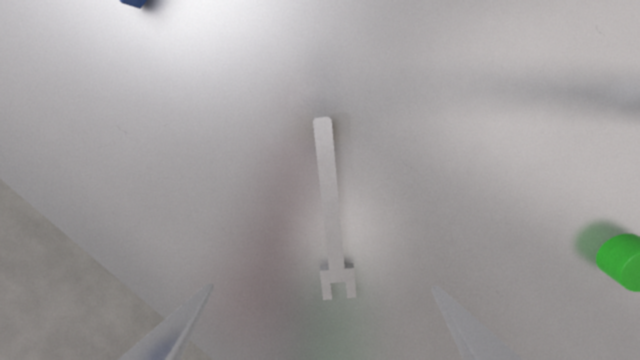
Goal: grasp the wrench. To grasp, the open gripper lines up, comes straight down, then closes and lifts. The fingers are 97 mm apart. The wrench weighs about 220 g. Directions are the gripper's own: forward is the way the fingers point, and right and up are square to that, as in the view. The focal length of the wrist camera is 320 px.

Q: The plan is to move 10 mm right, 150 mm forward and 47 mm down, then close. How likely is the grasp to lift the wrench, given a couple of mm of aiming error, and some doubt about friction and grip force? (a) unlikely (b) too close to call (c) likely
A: c

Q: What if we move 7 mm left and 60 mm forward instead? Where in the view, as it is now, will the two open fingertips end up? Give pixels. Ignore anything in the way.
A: (233, 223) and (390, 224)

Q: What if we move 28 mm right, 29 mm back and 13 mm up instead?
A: (264, 310) and (546, 313)
